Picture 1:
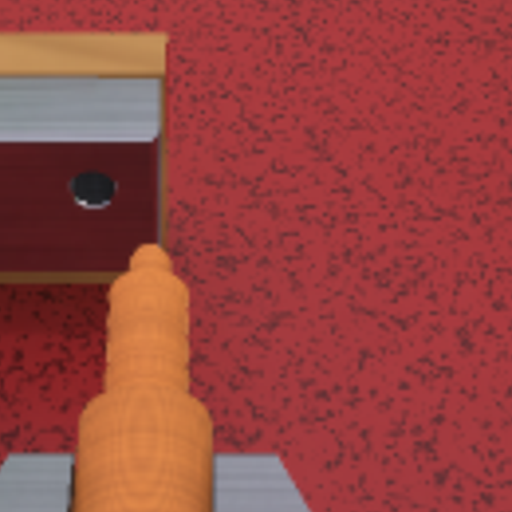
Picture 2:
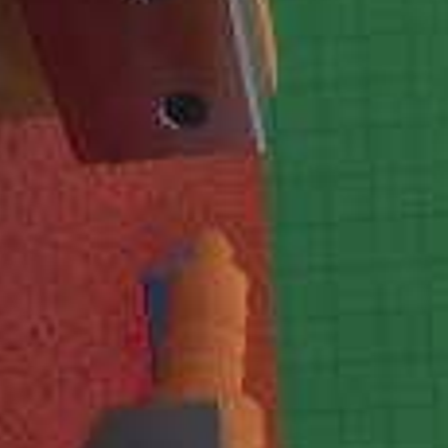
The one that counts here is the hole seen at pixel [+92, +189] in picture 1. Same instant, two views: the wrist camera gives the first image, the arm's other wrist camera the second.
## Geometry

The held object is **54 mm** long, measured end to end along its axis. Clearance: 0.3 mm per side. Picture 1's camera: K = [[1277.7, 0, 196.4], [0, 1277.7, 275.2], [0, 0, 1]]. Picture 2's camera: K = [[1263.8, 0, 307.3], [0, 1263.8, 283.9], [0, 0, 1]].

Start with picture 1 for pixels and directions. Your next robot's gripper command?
Shift the held object 7.2 mm to the left and 3.1 mm away from the viewer. Then slide it straight in.
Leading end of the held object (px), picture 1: (150, 252)
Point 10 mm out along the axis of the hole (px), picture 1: (88, 245)
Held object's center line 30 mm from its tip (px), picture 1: (144, 465)
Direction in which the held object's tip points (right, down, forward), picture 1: [-0.01, -0.71, 0.70]
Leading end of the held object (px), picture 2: (211, 238)
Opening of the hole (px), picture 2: (184, 110)
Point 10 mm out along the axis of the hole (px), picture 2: (178, 170)
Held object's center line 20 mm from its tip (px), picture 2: (200, 378)
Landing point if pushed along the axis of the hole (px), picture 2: (217, 154)
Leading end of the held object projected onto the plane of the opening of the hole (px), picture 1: (152, 173)
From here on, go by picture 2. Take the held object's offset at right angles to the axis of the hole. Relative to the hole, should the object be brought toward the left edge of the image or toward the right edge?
It should be brought toward the left edge.
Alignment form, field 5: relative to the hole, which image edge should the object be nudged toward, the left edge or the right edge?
Left edge
